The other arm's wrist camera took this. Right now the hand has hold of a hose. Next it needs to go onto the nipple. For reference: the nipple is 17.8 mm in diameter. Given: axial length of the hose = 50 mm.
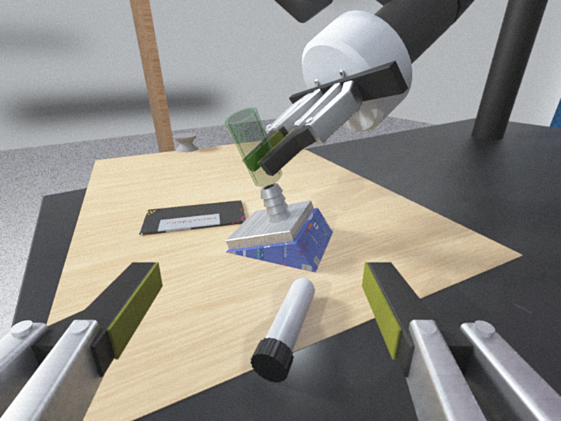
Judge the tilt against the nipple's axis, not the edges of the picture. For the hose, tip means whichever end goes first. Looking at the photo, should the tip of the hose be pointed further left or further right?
It should be pointed further left.

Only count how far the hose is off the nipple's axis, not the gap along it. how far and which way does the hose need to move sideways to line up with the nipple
2 mm left

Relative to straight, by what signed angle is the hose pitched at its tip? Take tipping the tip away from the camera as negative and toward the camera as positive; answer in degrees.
-19°
